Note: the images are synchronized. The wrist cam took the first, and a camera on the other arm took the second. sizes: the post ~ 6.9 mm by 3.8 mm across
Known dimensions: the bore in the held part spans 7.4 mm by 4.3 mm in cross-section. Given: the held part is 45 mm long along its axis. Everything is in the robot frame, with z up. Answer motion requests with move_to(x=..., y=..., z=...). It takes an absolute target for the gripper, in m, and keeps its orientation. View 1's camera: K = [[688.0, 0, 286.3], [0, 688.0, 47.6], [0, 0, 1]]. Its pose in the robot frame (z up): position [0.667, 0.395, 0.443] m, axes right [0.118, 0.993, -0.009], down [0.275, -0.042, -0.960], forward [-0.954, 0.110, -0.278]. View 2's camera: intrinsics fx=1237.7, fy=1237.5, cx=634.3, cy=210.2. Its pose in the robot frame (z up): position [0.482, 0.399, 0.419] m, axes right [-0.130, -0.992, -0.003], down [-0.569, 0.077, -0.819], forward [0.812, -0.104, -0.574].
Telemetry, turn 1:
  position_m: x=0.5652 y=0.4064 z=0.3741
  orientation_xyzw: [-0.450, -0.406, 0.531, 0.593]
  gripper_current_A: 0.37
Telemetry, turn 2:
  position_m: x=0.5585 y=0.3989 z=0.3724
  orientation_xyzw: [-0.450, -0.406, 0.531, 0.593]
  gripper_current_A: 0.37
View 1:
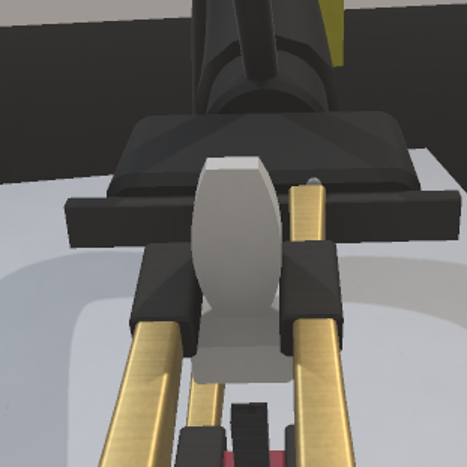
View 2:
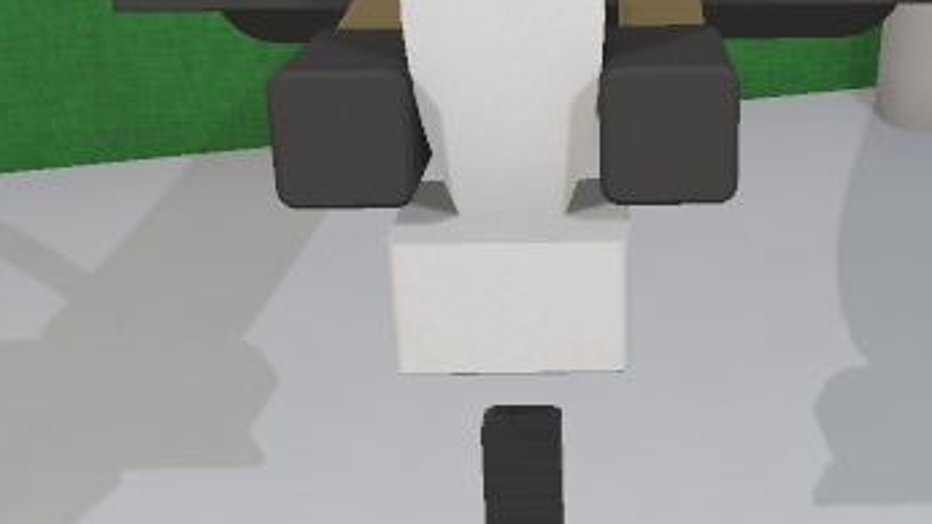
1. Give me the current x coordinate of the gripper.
0.5585
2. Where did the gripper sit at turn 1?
x=0.5652 y=0.4064 z=0.3741
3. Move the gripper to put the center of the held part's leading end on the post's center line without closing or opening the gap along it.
move_to(x=0.5642, y=0.3988, z=0.3708)
